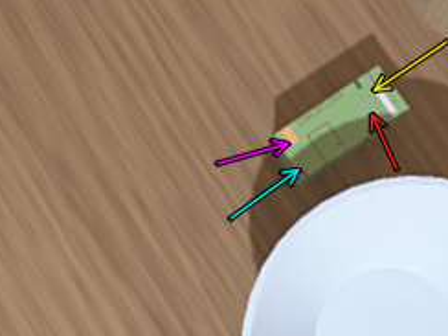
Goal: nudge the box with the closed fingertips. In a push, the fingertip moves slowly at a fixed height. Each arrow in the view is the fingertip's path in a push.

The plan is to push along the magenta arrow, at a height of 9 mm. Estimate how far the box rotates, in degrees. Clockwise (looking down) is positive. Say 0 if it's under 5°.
0
